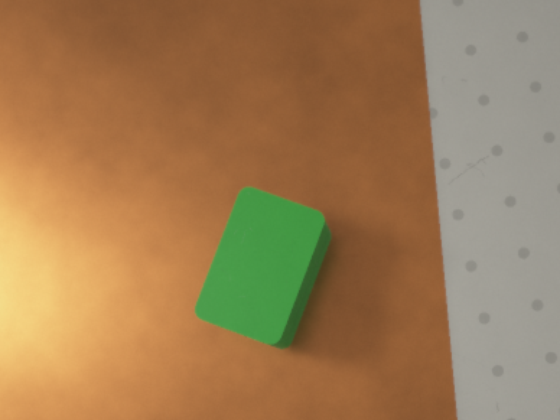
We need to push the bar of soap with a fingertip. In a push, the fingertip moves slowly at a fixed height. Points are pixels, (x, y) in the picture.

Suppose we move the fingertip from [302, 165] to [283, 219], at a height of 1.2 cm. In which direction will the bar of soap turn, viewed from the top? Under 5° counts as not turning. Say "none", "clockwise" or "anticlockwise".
none
